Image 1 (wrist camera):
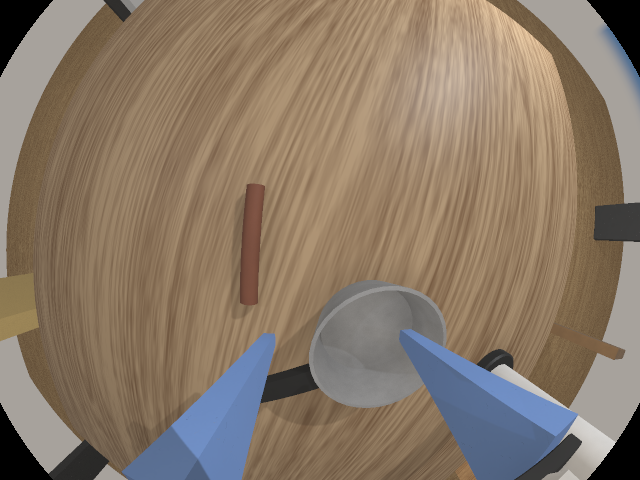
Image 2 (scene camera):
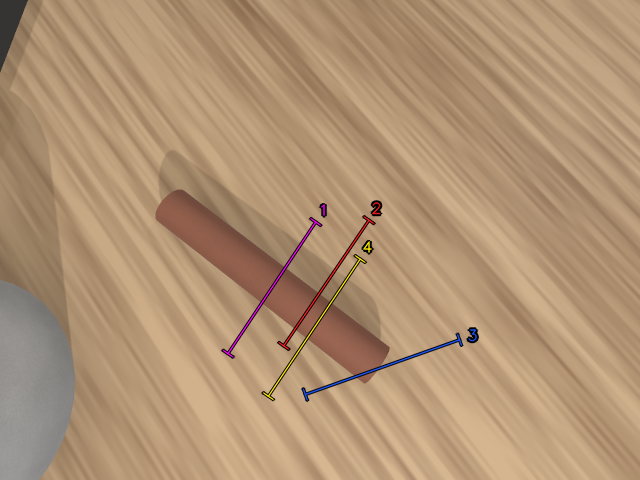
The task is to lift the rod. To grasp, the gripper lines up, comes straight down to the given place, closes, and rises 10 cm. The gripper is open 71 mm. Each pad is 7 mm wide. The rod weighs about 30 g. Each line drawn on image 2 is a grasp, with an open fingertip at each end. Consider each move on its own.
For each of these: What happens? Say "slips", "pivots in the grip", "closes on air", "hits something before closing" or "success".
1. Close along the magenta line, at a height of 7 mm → success
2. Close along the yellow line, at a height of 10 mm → success
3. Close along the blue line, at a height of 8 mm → slips
